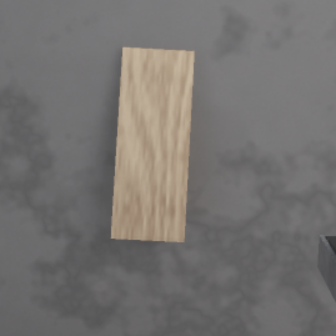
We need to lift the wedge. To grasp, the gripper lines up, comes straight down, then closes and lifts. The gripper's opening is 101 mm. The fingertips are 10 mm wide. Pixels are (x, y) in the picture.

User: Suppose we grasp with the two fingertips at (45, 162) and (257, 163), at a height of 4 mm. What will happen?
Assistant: It's held firmly, and lifts cleanly.
